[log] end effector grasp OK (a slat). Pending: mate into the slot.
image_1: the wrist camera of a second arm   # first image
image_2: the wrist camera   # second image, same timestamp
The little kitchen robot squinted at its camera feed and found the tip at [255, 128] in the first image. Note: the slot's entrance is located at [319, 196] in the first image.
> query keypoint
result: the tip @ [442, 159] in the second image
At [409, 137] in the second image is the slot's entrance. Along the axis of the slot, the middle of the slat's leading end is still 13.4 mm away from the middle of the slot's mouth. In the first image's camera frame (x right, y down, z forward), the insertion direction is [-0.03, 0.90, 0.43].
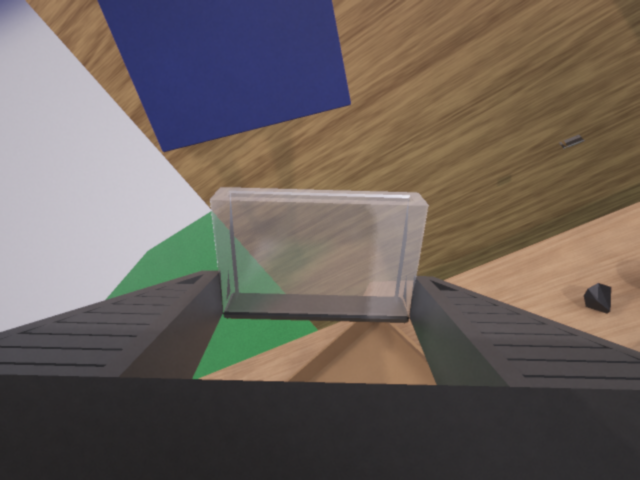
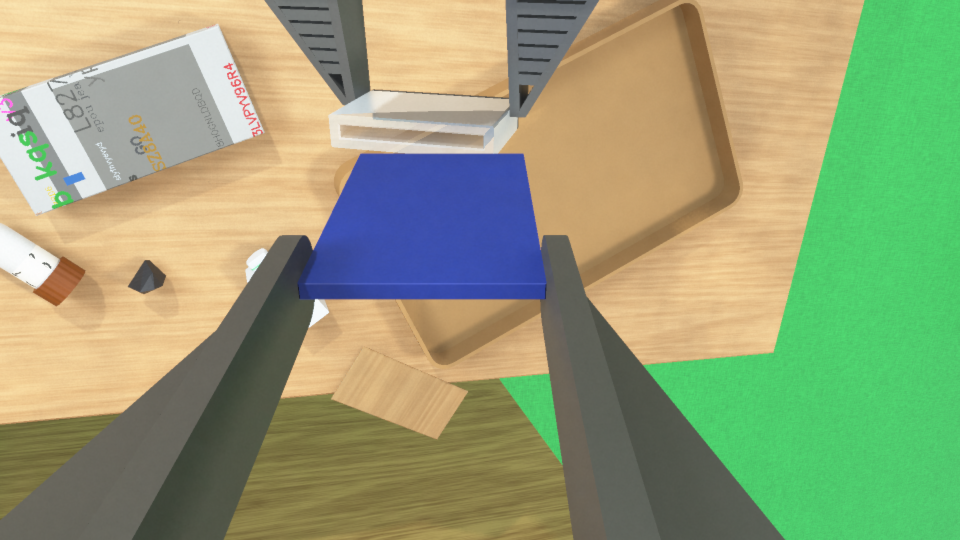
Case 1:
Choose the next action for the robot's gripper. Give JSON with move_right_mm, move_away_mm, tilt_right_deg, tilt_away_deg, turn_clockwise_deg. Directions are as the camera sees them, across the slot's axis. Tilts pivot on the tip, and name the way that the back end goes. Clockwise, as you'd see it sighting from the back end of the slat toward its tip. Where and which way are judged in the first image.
{"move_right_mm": 12.9, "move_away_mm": -1.7, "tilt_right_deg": 15, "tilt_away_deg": -1, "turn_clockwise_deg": 0}

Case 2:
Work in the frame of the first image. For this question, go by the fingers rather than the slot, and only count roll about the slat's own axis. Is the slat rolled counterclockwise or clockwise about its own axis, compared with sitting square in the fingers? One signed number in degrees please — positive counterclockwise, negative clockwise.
0

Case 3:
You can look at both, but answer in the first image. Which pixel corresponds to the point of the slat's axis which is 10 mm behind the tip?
[238, 73]

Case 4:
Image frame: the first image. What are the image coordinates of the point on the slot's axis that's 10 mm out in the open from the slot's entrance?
[320, 148]

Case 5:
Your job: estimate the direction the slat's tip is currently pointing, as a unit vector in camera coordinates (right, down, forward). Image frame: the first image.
[0.23, 0.88, 0.42]

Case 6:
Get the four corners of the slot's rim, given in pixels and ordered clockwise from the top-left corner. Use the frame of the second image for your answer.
[339, 125], [483, 136], [483, 149], [340, 137]

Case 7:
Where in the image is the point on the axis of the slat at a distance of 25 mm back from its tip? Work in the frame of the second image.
[436, 196]

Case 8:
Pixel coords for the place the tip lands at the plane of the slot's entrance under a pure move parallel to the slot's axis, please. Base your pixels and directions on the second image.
[458, 142]

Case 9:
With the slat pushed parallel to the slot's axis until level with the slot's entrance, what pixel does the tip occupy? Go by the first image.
[259, 193]

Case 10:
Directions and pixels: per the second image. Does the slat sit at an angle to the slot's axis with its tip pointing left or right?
left

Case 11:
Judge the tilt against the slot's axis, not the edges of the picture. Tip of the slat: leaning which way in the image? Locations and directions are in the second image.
Left

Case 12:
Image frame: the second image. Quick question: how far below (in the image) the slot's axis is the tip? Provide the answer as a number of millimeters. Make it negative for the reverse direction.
0.5

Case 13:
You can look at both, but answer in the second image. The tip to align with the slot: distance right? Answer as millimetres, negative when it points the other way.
-13.0

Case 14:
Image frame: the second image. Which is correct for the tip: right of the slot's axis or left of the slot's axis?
right
